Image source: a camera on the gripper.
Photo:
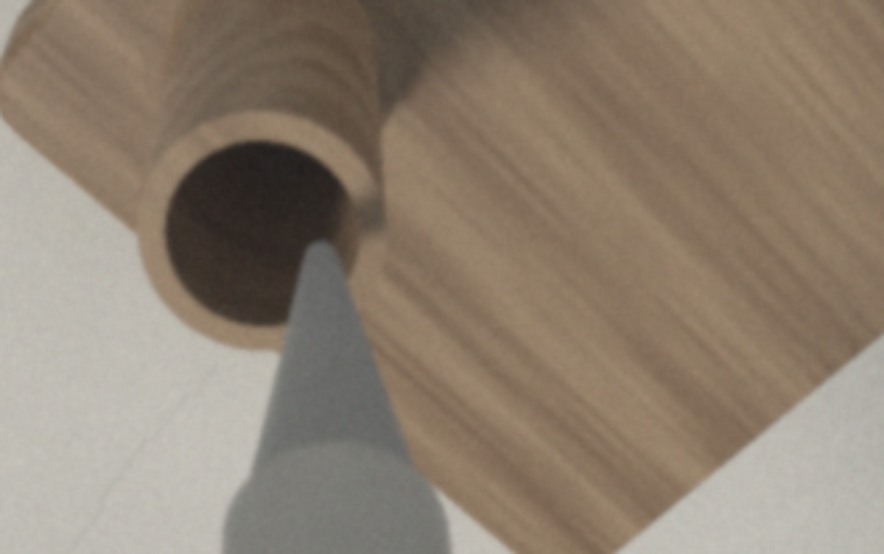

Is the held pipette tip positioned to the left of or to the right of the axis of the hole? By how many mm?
right, 3.5 mm

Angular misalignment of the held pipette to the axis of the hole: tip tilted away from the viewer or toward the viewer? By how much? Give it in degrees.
toward, 1°

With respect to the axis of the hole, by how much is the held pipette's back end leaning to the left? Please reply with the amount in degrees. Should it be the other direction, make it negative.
-1
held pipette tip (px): [321, 256]
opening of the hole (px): [262, 236]
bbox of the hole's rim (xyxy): [164, 140, 359, 327]
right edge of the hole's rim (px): [359, 240]
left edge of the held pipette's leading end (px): [305, 255]
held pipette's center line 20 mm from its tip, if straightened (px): [321, 425]
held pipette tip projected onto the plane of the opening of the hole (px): [321, 236]
